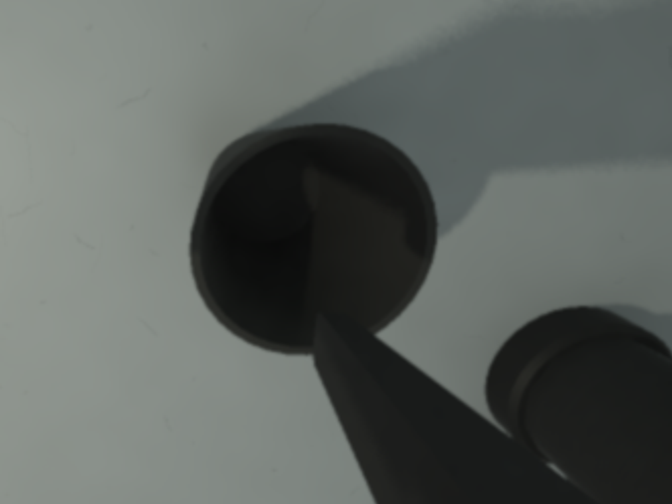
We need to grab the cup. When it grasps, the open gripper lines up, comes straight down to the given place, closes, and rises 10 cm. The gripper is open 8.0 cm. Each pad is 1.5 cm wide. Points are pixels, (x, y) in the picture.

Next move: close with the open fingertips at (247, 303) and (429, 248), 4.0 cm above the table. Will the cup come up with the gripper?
No
